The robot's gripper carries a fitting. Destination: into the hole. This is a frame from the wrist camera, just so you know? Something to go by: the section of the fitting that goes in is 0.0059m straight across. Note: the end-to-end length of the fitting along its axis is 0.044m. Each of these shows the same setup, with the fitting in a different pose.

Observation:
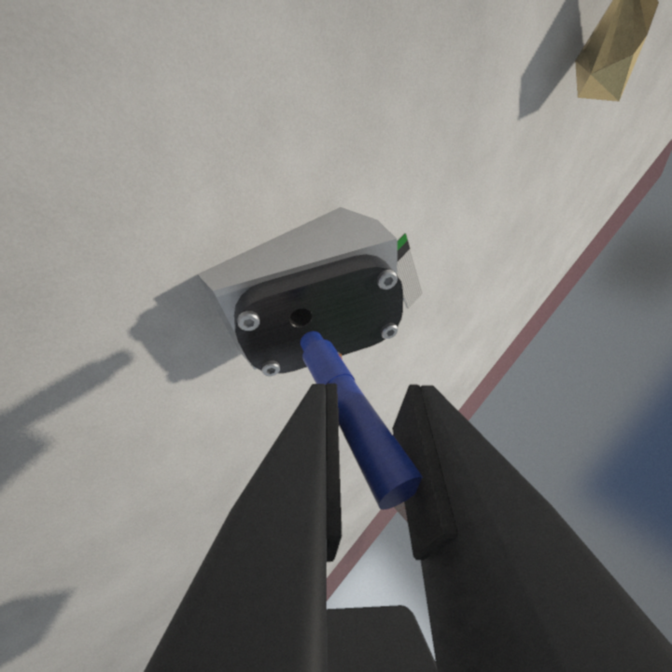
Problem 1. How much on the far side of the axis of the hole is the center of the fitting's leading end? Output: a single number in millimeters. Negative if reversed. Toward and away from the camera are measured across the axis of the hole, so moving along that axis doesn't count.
-1.1

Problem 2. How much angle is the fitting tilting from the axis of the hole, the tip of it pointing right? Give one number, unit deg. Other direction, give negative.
-8

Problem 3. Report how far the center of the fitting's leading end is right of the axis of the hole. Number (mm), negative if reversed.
0.6

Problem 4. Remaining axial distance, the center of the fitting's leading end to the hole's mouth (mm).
11.6 mm

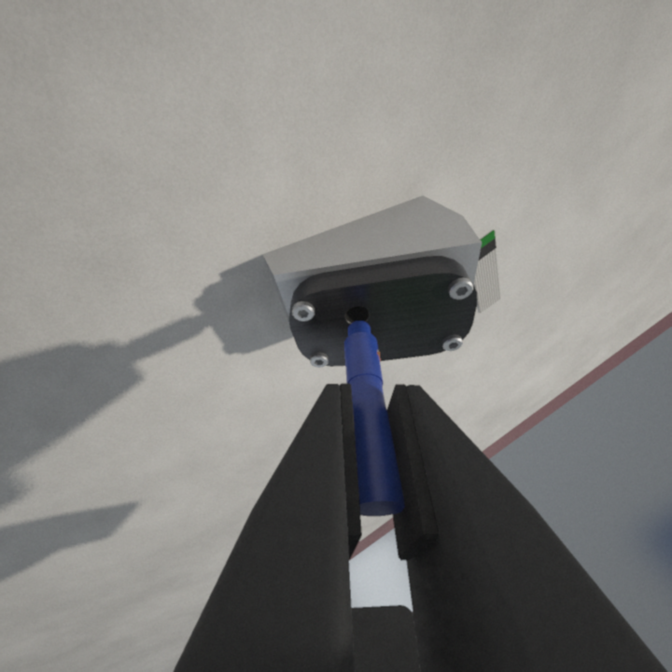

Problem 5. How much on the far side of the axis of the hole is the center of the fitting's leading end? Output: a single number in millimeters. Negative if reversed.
0.0

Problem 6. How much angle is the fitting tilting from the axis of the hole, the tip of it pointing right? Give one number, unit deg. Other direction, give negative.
0

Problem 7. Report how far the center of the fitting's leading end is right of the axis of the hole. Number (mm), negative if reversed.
0.0

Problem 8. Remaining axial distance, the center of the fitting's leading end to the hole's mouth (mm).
5.1 mm

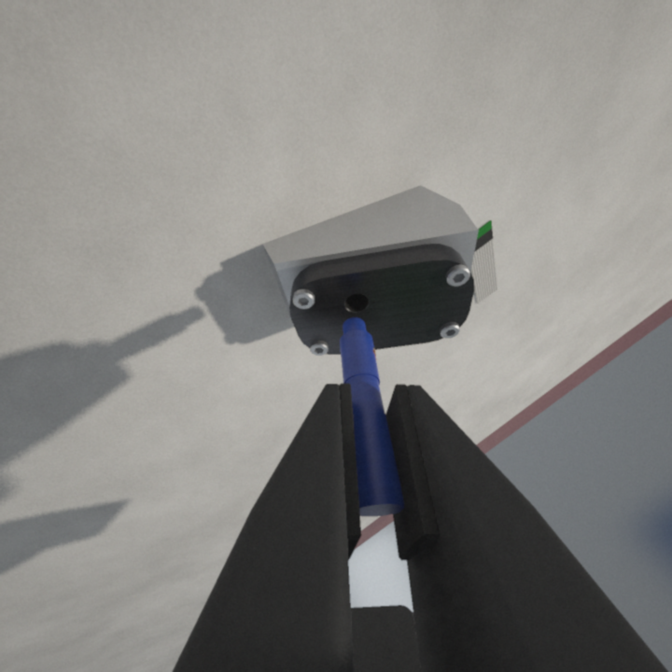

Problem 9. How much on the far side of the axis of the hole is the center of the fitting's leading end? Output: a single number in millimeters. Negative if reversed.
-0.3

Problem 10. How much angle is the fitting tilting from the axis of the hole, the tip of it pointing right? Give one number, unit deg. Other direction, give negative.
-1

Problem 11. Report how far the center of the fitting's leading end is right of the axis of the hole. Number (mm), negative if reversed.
-1.5

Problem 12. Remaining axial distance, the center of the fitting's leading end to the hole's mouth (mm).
8.9 mm

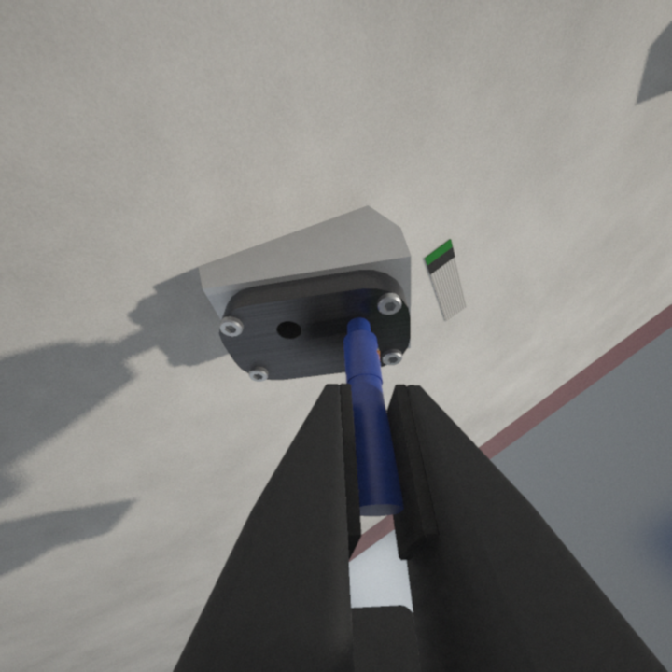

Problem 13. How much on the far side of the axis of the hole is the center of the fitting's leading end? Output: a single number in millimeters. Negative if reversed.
-3.2

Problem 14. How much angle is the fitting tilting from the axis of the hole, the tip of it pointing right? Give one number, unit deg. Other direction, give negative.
0

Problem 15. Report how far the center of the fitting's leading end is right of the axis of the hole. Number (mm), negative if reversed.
18.6

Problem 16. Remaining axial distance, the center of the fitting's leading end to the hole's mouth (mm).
1.1 mm

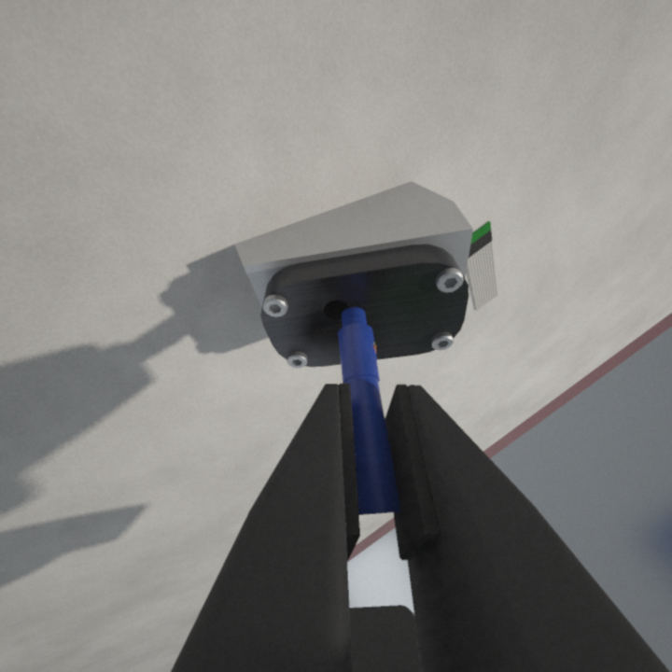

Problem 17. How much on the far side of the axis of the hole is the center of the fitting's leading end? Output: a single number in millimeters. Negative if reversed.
0.6

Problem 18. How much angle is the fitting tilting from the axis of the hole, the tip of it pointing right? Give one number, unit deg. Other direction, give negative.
-2

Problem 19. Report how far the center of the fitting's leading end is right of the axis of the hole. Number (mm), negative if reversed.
4.2

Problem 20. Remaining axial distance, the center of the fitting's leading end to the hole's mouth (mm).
0.9 mm

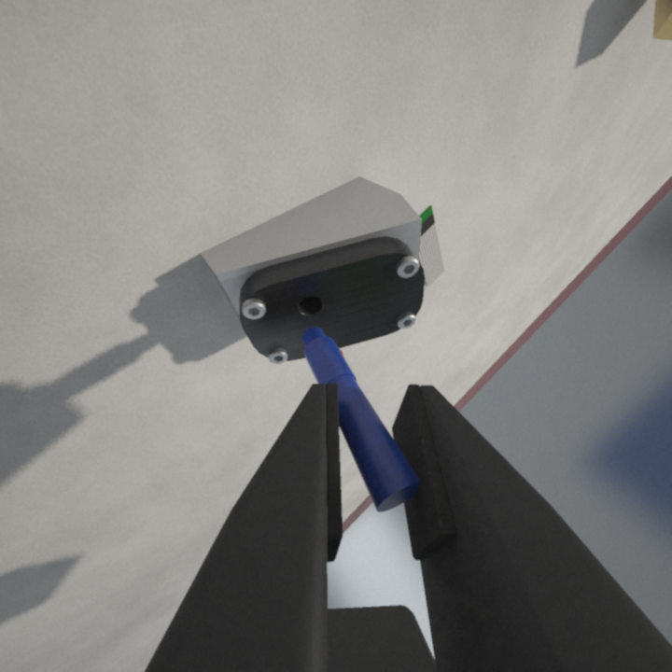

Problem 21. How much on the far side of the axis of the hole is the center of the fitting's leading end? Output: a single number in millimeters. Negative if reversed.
3.1

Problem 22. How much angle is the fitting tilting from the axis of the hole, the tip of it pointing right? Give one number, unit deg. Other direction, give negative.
-11

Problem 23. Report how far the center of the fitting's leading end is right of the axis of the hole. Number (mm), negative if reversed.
-1.5

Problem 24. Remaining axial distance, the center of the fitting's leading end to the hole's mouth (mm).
7.7 mm

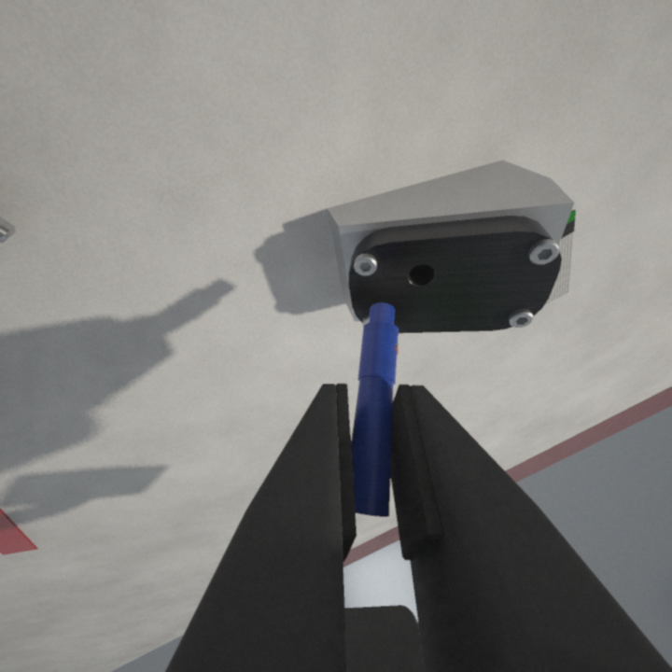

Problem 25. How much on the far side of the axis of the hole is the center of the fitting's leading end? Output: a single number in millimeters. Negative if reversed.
0.1

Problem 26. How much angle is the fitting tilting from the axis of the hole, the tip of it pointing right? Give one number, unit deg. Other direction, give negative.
4

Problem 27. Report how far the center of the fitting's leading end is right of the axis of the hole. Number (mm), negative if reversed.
-9.9

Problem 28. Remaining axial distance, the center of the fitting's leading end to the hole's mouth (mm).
12.4 mm

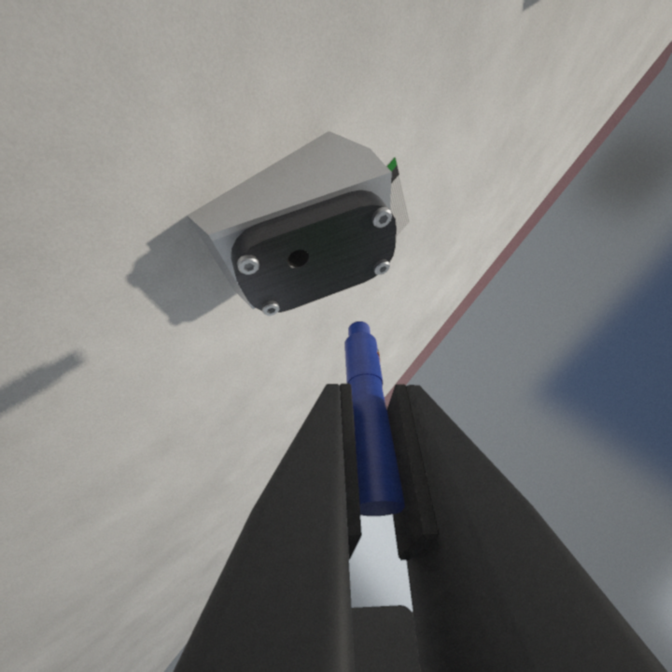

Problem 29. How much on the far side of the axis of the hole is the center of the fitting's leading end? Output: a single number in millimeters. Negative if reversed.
4.9

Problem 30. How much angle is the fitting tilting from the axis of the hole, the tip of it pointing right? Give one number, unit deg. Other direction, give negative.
15

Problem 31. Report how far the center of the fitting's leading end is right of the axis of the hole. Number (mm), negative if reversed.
7.1

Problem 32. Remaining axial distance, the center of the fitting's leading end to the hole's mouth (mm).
28.5 mm
